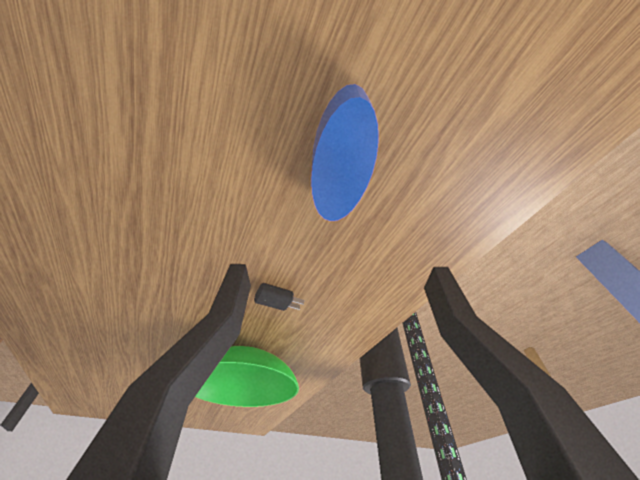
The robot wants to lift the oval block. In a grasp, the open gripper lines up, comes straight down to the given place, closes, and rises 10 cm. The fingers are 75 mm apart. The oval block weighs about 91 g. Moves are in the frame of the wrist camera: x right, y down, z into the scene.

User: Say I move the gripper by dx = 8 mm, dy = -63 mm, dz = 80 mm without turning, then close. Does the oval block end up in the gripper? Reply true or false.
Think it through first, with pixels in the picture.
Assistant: Open fingertips: (289, 171) and (394, 173)
Their height above the table: 34 mm
Way in: clear.
Between the pads: nothing. They close 3 mm short of it.
Answer: false

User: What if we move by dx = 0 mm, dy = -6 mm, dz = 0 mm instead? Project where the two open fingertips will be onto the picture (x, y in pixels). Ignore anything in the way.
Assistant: (248, 261) and (427, 263)

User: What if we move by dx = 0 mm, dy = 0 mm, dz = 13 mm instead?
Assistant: (256, 272) and (416, 274)

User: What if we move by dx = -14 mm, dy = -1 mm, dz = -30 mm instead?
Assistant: (176, 284) and (419, 287)

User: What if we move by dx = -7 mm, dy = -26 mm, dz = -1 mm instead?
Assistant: (230, 211) and (411, 214)

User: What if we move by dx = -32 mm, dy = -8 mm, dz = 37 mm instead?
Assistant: (208, 252) and (344, 254)

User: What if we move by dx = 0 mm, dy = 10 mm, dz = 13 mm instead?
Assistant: (256, 292) and (416, 294)

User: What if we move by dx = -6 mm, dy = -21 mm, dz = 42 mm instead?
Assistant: (257, 229) and (388, 231)

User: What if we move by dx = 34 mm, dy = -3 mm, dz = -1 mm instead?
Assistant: (329, 268) and (509, 270)
